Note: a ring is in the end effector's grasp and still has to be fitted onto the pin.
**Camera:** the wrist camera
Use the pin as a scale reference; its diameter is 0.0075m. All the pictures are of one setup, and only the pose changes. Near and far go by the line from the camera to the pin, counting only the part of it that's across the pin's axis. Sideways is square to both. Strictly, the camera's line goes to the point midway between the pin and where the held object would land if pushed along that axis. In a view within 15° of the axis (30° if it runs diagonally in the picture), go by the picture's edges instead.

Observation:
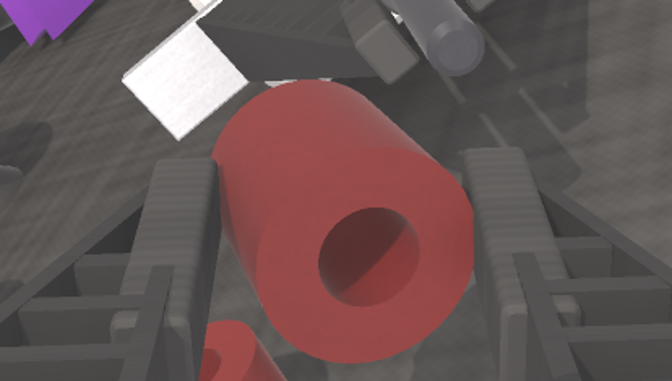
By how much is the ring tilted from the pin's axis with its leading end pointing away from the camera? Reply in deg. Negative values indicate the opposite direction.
-5

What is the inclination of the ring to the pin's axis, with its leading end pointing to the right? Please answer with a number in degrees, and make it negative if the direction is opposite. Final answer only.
-11

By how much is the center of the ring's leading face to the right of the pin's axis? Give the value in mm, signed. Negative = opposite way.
-22

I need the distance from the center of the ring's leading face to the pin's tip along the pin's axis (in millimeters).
27

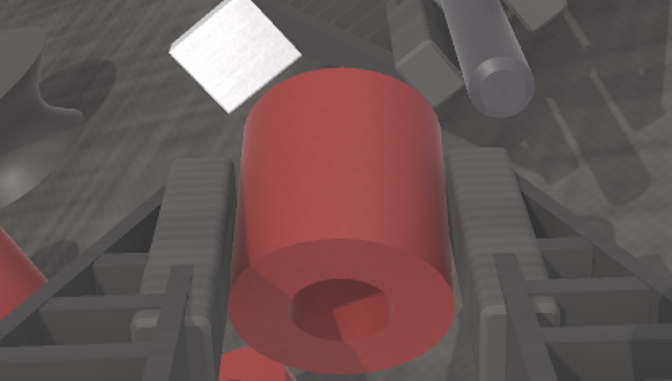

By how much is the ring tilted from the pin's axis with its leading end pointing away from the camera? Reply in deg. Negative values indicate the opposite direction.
-20

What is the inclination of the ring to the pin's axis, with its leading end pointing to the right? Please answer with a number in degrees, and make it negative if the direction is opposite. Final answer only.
6

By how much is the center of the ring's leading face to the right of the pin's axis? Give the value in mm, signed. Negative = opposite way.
-18

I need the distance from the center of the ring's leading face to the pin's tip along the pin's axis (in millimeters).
12

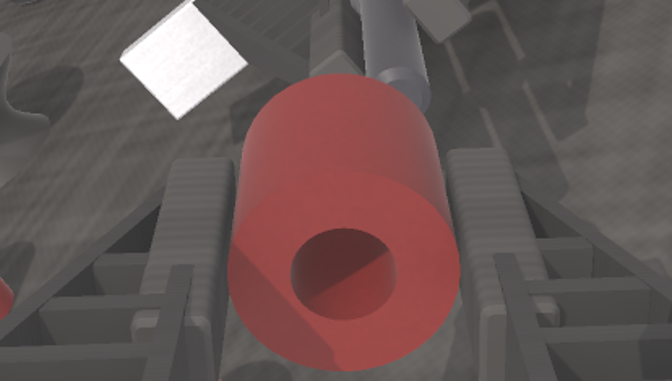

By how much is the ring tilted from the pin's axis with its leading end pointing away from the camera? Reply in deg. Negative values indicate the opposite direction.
-1

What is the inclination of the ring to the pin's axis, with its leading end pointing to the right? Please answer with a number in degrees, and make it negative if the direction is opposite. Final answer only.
0

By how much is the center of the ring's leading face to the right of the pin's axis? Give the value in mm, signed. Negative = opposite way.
-7

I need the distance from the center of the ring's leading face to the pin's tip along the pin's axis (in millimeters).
18

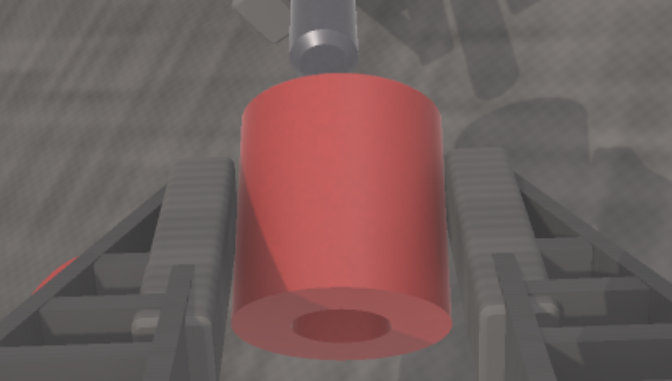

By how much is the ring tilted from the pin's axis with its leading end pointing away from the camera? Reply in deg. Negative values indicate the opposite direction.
-22

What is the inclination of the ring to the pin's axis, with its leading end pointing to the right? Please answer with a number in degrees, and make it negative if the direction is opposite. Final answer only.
2

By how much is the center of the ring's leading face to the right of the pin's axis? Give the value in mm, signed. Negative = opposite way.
2

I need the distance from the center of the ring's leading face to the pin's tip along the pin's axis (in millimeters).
10

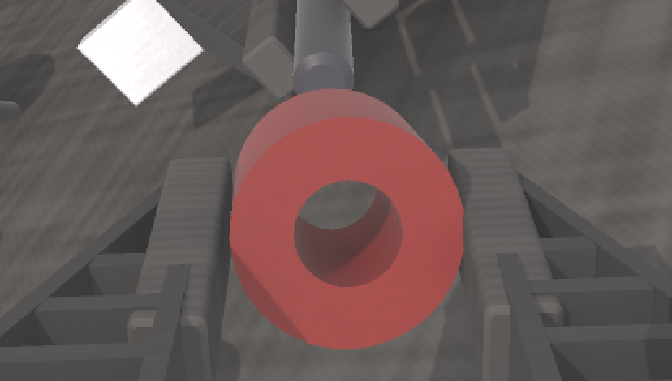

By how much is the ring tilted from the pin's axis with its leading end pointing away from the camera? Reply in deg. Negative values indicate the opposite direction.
17

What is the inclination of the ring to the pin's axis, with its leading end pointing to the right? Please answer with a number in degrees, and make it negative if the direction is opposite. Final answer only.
-3

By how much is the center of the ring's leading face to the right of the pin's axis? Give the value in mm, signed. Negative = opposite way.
1

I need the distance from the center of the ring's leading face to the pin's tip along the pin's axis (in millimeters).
23

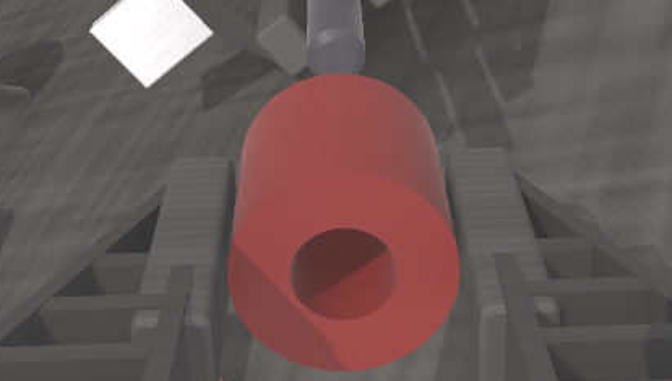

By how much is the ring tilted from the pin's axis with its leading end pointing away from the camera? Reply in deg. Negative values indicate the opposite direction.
0

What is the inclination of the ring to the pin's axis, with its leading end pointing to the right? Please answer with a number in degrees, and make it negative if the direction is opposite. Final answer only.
0

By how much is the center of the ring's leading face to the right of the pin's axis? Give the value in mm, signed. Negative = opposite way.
0

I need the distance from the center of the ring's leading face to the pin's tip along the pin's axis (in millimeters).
28

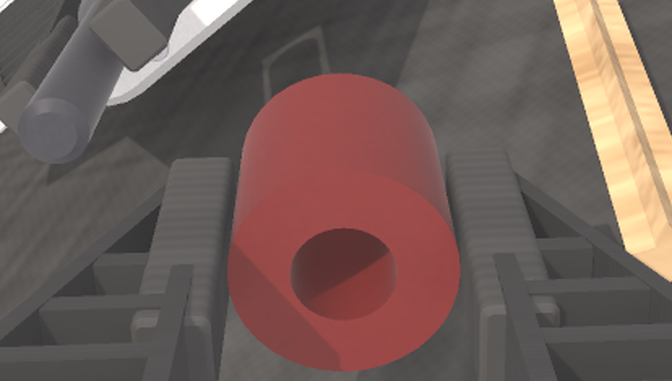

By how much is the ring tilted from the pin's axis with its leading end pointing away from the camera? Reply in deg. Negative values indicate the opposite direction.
-3

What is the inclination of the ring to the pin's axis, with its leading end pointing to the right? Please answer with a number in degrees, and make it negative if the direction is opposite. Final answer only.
-1

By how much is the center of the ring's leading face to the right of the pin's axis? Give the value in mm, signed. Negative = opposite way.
29

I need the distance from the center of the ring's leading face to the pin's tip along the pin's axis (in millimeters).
2

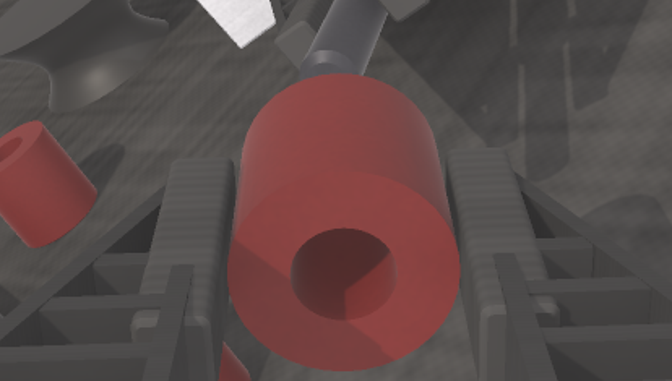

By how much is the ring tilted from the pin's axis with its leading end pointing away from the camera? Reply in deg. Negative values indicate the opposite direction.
9

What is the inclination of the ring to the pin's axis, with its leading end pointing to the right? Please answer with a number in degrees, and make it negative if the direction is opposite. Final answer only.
-10

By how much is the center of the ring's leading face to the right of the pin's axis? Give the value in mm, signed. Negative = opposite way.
5

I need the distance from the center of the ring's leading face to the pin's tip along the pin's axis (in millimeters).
22
